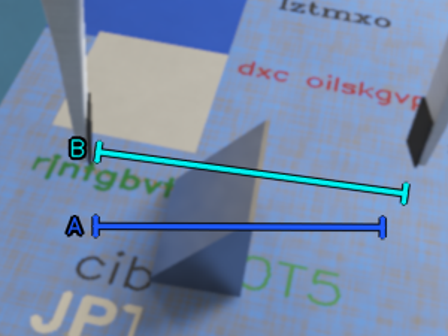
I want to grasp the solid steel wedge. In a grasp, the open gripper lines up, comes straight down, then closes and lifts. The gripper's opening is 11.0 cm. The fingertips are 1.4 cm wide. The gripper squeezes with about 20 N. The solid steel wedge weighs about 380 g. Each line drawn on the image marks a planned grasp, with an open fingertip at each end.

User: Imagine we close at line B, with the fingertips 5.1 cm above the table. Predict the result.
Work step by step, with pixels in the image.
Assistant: Open fingertips: (98, 151) and (404, 193)
Way in: clear.
Between the pads: nothing. They close 0.9 cm short of it.
Answer: The fingers miss it, and close on air.
